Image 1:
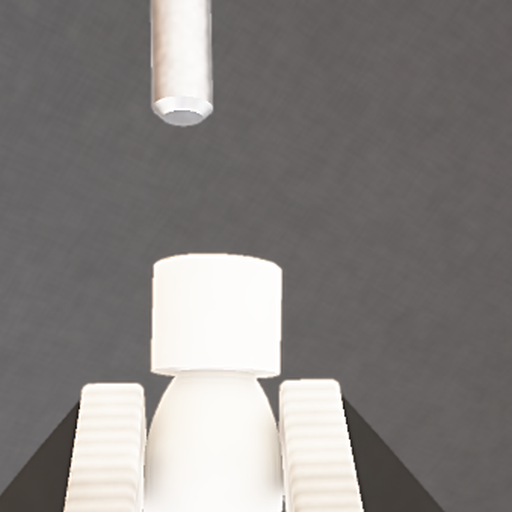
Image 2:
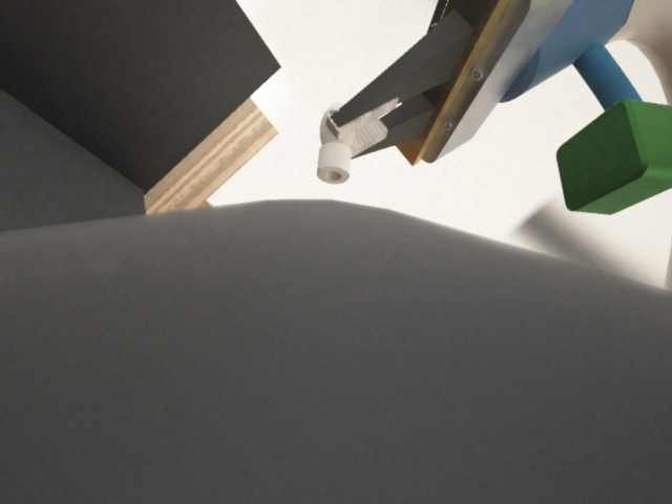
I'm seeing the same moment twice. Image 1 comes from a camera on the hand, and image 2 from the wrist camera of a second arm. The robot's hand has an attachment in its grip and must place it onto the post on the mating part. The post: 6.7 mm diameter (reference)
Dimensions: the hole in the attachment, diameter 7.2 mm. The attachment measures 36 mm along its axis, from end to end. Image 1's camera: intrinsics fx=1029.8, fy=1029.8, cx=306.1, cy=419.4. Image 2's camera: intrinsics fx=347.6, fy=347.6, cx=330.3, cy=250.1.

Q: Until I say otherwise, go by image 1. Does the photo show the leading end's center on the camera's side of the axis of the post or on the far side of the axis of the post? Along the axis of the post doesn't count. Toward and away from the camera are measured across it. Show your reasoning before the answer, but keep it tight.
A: Image 1: leading end at (217, 266), post at (182, 118)
Image 2: leading end at (333, 176), post at (333, 214)
Let g be the gap along the axis, d the offset away from image 1's camera, and s the offset to the right in image 1
s ≈ 3.5 mm
In image 1 it looks 15.8 mm out along the axis: 0.93 g + 0.37 d - 0.01 s = 15.8
In image 2 it looks -2.4 mm across the axis (right is positive): -1.0 d = -2.4
Solving: g = 16.1 mm, d = 2.4 mm
=> far side
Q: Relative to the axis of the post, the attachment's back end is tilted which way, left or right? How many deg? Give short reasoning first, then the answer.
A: Leading end at (217, 266)
20 mm back along its center line: (213, 447)
If it were straight, that would be at (221, 446)
The difference has a component of 7.9 px left
At about 9.16 px/mm, that's 7.9 / 9.16 = 0.9 mm
Its back end leans asin(0.9 / 20) = 3° that way, so its leading end points right
=> left, 3°
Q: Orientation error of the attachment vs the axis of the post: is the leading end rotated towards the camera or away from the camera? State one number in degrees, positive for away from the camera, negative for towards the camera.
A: -3
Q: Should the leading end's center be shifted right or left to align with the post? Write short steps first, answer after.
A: Leading end at (217, 266), post at (182, 118)
Gap along the axis ≈ 16.1 mm
Pushed straight on, it lands at (214, 126)
Its miss has a component of 31.5 px right
Scale that way ≈ 9.04 px/mm
Offset = 31.5 / 9.04 = 3.5 mm
=> left
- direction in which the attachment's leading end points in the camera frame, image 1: [0.02, -1.00, 0.05]
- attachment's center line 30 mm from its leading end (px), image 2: (338, 118)
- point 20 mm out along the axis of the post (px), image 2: (339, 172)
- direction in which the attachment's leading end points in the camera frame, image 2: [-0.08, 0.94, -0.34]
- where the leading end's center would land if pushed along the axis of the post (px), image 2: (327, 210)
